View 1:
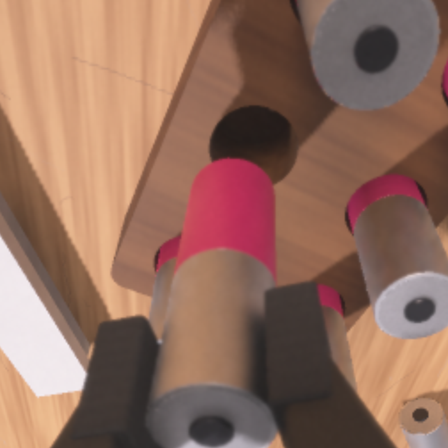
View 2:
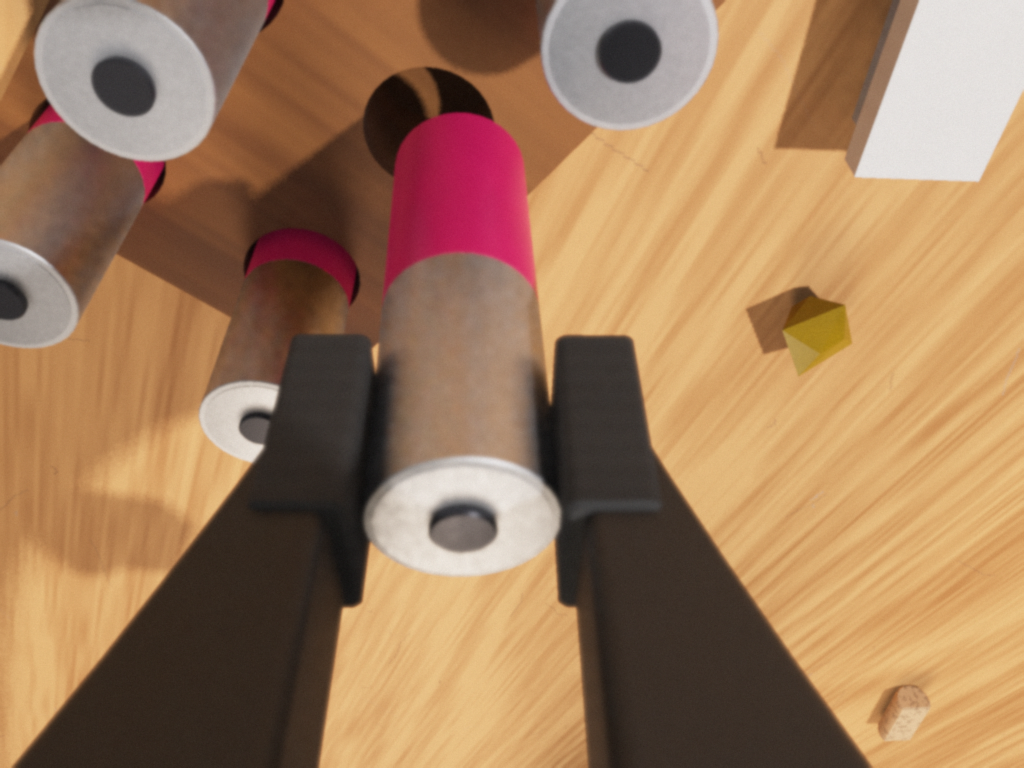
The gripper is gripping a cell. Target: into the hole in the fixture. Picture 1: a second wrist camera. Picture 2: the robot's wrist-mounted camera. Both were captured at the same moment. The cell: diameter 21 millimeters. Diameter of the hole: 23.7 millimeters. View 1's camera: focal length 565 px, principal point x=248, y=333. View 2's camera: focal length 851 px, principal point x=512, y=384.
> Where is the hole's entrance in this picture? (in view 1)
x=253, y=150
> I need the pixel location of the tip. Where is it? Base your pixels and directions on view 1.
x=232, y=197
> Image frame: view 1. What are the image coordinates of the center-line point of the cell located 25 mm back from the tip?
x=227, y=257
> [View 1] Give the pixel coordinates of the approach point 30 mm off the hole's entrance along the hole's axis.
x=256, y=211
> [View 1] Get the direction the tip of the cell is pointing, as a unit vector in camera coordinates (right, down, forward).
[0.03, -0.69, 0.72]
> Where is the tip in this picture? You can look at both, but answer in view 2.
x=460, y=171
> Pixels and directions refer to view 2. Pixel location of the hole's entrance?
x=429, y=131
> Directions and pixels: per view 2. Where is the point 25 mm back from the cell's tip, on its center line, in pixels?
x=460, y=264
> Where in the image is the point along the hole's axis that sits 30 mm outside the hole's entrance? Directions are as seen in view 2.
x=417, y=225
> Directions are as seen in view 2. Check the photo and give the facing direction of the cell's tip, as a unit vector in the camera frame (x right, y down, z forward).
[-0.05, -0.71, 0.71]
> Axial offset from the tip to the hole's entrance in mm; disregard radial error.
18 mm
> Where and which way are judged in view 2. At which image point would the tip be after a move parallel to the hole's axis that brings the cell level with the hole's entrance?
x=463, y=120
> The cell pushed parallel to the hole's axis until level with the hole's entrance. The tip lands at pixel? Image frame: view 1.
x=233, y=162
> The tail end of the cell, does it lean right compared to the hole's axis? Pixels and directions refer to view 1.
No
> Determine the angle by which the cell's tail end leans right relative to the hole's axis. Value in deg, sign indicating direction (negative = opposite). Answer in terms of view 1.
-2
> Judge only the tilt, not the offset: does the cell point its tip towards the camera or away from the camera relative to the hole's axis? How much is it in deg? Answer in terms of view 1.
0°
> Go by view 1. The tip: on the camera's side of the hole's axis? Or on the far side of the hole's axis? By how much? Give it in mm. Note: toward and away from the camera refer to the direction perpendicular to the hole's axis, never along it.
4 mm to the far side
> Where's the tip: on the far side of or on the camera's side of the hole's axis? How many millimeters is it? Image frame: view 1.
4 mm to the far side
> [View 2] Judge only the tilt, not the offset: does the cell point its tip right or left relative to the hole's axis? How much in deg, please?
2° left
